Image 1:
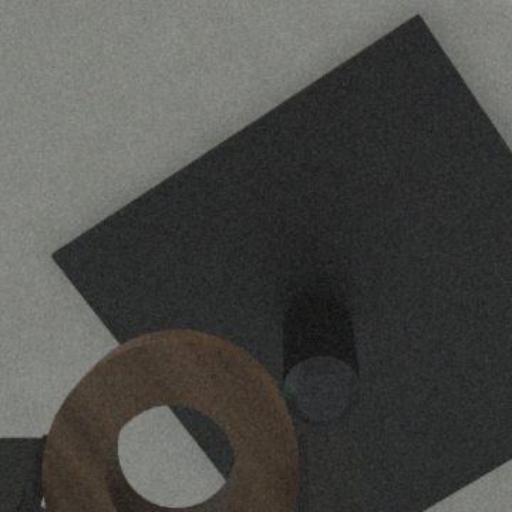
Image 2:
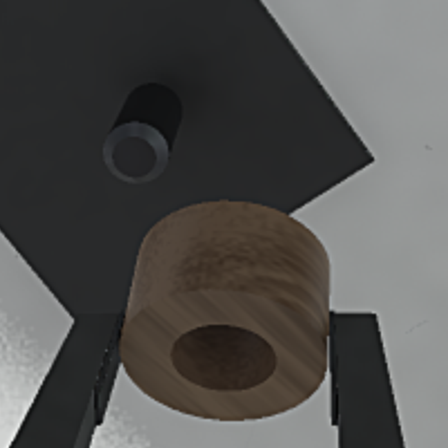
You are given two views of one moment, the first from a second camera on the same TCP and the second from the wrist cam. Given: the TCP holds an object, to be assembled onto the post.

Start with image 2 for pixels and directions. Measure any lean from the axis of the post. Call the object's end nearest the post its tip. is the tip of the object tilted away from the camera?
no

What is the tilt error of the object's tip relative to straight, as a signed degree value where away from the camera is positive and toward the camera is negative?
-21°

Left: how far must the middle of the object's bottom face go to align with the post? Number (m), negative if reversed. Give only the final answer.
0.0214

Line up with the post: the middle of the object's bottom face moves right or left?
Left

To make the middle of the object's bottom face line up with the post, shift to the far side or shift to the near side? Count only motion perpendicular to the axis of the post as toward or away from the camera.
Near side
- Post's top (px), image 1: (322, 397)
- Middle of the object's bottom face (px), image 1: (177, 447)
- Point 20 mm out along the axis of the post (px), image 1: (326, 468)
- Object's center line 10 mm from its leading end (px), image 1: (174, 460)
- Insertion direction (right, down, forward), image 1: [0.00, -0.26, 0.96]
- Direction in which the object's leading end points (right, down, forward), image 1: [-0.03, 0.10, 0.99]
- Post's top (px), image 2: (134, 157)
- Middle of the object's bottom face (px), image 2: (234, 267)
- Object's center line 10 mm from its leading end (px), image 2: (228, 318)
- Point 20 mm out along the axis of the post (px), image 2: (115, 203)
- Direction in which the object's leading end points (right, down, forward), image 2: [0.03, -0.59, 0.81]
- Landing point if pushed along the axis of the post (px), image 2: (244, 196)
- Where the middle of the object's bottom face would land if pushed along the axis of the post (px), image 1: (190, 351)
